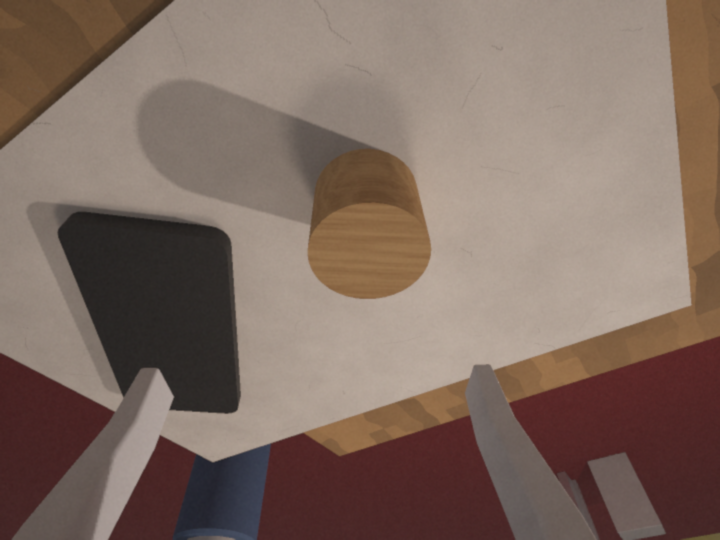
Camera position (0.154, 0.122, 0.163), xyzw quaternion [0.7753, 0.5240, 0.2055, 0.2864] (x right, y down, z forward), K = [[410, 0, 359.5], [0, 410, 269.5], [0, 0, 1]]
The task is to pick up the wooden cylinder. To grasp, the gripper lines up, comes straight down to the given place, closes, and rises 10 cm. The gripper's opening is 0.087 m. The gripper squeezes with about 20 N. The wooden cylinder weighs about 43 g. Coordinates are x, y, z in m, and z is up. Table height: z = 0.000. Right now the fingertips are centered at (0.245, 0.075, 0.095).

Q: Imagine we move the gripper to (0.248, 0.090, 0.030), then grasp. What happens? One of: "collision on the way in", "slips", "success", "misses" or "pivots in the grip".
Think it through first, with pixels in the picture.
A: Open fingertips: (257, 239) and (472, 238)
Their height above the table: 0.030 m
Way in: clear.
The fingers overlap it by 0.012 m from their tips.
Width at the pads: 0.046 m
Once gripped, the pads press on it head-on.
Weight: about 43 g
Center of mass: (367, 223), 0.001 m horizontally from the middle of where it's gripped
The pads can hold that.
Answer: success
